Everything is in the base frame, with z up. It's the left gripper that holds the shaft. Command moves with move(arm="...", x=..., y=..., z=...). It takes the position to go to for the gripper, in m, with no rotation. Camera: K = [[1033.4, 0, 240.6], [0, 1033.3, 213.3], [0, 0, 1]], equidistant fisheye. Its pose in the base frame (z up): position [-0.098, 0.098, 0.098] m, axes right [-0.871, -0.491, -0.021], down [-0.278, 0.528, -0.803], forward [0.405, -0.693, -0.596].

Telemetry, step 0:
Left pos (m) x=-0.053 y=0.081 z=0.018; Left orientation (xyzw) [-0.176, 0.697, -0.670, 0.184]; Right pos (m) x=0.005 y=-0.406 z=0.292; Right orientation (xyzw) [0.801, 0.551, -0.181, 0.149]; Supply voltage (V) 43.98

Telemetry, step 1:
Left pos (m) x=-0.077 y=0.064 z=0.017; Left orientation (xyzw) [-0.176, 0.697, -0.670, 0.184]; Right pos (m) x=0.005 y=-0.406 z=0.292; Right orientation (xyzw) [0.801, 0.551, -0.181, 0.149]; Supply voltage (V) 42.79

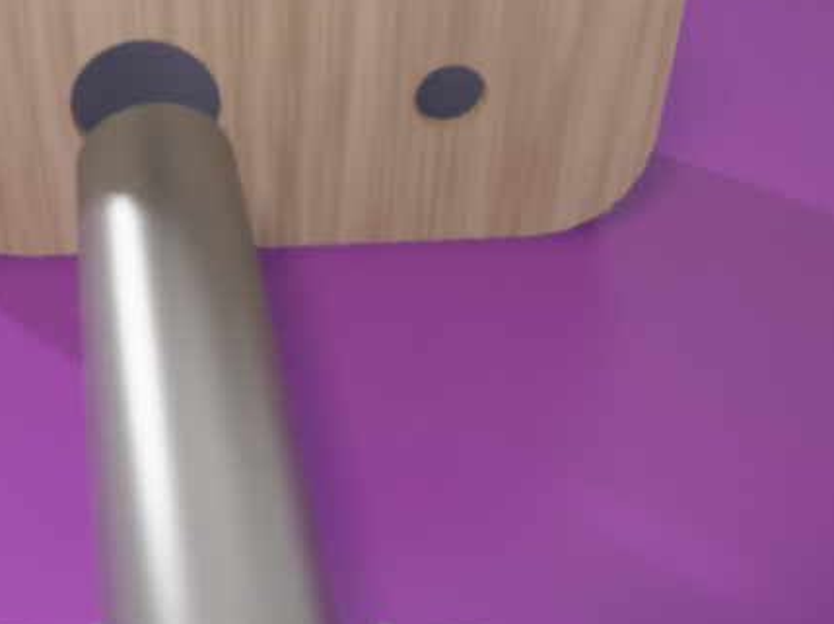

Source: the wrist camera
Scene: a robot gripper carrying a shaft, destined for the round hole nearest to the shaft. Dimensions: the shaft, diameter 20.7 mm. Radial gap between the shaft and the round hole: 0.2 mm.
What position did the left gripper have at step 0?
x=-0.053 y=0.081 z=0.018
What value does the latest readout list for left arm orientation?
[-0.176, 0.697, -0.670, 0.184]
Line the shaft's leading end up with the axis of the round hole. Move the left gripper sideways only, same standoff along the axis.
move(arm="left", x=-0.076, y=0.065, z=0.019)
